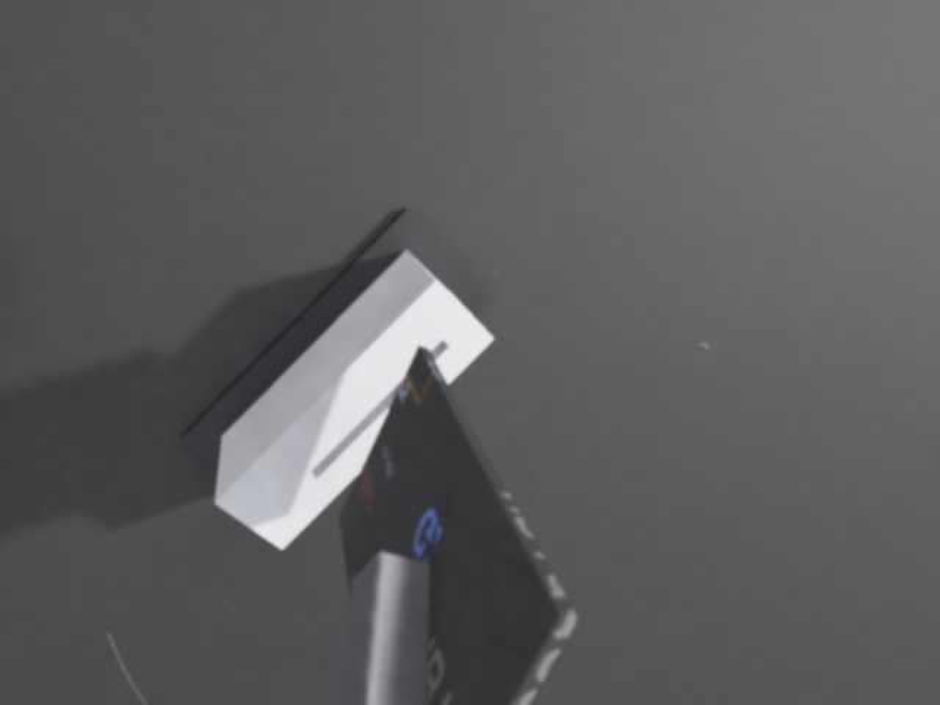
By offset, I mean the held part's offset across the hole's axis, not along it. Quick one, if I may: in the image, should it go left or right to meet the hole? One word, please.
right
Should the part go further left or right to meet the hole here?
right
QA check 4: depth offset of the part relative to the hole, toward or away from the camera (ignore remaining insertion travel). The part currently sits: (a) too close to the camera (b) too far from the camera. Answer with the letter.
b
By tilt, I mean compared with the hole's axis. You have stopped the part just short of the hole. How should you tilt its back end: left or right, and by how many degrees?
Right, 1.5°
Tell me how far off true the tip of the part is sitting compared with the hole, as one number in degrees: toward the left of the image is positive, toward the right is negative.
-1.5°
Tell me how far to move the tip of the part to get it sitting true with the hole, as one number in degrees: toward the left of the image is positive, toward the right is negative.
1.5°
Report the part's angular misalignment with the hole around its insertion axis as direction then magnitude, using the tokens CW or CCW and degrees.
CCW 21.7
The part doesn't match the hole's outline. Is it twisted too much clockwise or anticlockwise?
anticlockwise
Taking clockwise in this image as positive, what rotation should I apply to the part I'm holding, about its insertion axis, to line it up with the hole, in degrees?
+21.7°
